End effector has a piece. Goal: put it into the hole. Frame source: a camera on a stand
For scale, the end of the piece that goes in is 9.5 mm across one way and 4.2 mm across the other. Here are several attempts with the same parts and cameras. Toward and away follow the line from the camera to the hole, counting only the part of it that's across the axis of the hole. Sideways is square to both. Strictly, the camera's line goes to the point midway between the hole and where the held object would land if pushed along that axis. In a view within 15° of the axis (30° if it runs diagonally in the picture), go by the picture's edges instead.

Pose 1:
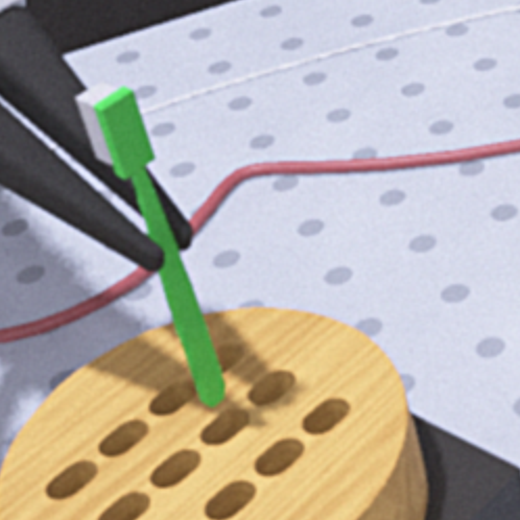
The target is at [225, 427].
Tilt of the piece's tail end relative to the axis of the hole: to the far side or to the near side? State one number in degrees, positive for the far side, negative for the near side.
0
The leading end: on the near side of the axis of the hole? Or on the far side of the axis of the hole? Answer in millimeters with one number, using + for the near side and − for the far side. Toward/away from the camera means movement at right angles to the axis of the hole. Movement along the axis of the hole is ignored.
0.0
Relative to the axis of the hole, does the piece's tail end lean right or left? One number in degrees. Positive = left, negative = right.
0
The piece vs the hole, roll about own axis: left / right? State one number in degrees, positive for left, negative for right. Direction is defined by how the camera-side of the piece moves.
0
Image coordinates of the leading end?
[216, 401]
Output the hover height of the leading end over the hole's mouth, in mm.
11.5

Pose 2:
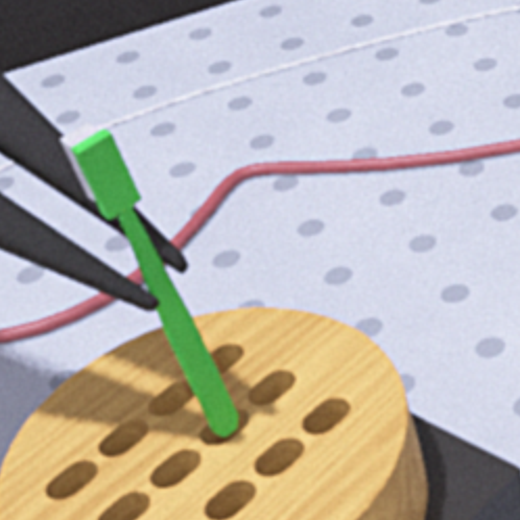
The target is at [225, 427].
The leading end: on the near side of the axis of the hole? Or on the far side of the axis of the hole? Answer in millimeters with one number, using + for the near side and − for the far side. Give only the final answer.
2.9
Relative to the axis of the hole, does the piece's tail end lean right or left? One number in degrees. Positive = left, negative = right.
5
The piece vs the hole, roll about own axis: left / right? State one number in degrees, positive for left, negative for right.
10
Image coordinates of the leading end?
[229, 431]
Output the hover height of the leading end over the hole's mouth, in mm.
0.4

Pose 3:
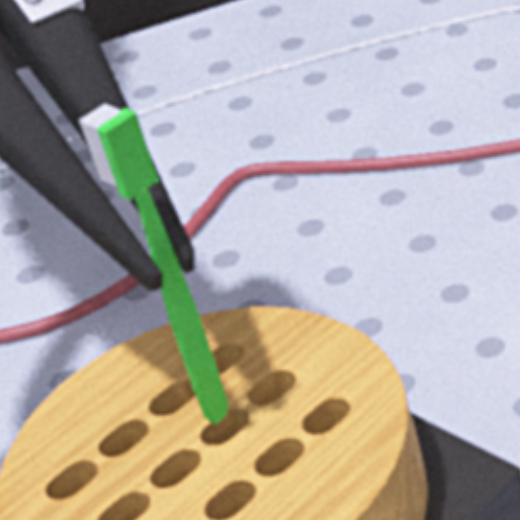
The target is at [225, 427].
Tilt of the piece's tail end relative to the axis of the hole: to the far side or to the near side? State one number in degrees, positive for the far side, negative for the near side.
0
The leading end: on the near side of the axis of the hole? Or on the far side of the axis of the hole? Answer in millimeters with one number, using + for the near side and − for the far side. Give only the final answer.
-1.6
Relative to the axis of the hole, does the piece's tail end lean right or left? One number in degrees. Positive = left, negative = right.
0
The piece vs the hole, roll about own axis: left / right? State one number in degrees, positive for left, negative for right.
0
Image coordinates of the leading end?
[218, 418]
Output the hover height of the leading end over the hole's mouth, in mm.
3.0

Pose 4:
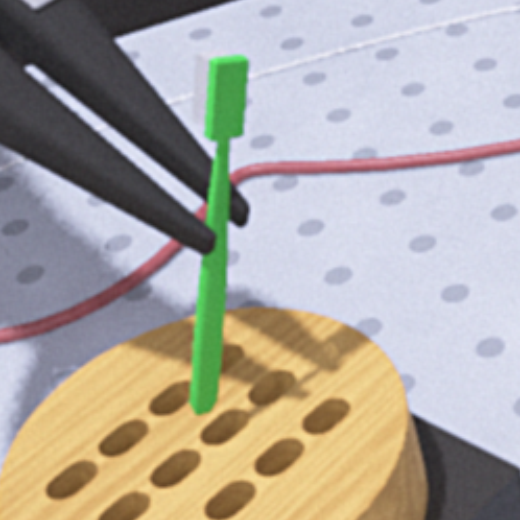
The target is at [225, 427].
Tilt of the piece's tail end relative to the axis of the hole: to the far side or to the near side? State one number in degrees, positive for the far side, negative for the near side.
9
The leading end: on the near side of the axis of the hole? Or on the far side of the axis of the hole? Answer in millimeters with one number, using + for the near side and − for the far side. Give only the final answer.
3.0
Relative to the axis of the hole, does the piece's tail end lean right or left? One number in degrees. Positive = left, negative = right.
-19
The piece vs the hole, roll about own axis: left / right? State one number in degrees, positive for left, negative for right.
10
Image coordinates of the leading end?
[202, 412]
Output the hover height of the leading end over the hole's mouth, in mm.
11.7

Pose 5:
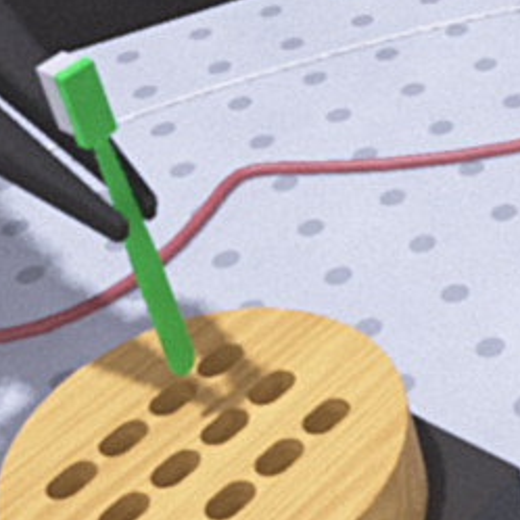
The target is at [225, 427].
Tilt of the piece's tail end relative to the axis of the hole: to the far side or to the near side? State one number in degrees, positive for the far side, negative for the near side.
-1
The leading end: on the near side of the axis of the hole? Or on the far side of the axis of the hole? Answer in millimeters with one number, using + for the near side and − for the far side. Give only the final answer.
-10.0
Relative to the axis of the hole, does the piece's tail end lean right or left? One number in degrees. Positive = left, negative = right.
1
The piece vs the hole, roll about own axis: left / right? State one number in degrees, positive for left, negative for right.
0
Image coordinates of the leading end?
[186, 370]
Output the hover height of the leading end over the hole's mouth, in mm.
19.3

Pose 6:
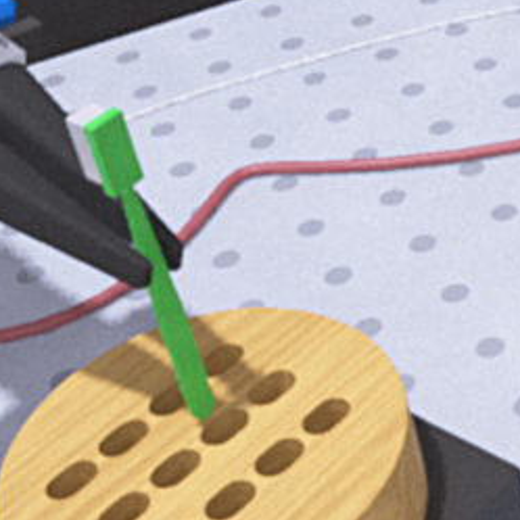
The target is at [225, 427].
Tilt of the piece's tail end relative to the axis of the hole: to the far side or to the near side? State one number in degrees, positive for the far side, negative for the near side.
0
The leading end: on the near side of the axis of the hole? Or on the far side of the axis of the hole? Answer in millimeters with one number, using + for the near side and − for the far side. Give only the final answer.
-6.5
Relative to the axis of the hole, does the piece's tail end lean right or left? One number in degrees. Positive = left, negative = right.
0
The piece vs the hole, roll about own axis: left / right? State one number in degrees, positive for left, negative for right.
-1
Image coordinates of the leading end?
[205, 414]
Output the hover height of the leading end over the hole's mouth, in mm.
2.1
